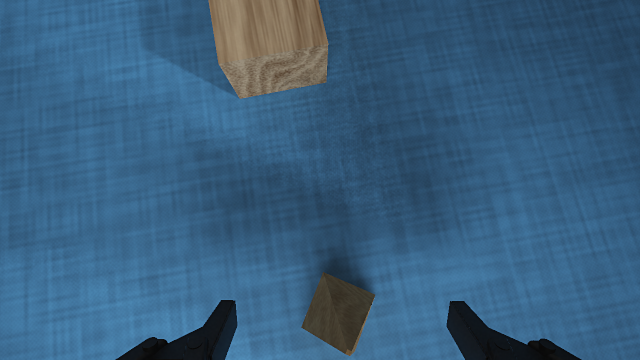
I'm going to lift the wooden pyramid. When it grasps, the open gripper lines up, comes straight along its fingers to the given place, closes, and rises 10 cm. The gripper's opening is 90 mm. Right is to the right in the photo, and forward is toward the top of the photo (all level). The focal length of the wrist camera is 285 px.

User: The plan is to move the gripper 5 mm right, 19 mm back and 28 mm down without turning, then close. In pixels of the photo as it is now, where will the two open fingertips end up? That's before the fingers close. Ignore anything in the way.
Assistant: (260, 337) and (436, 338)

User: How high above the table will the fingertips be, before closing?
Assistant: 11 mm

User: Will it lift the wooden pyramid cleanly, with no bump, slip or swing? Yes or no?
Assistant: Yes
